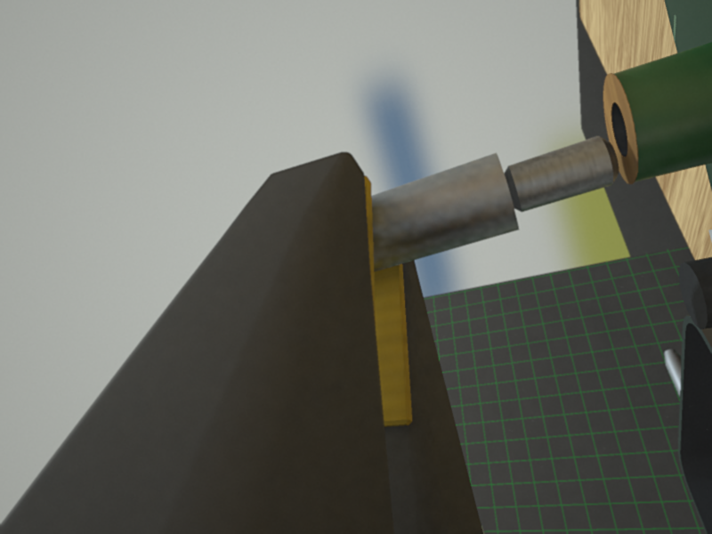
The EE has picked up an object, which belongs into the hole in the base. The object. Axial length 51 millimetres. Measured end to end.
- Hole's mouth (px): (619, 129)
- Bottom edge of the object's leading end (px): (616, 175)
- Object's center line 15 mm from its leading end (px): (472, 202)
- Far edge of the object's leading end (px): (607, 159)
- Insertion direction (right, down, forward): [0.91, -0.21, -0.34]
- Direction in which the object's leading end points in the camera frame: [0.91, -0.27, -0.31]
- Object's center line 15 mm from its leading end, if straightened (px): (471, 195)
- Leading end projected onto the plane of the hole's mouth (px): (625, 154)
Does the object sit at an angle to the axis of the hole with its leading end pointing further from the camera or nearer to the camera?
Further
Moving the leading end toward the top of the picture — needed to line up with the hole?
Yes
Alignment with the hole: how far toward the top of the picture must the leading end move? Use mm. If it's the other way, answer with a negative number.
2.7
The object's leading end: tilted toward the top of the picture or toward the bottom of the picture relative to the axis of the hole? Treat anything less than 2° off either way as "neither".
Up
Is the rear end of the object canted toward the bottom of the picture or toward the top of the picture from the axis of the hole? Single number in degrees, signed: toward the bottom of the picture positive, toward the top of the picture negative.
3.1
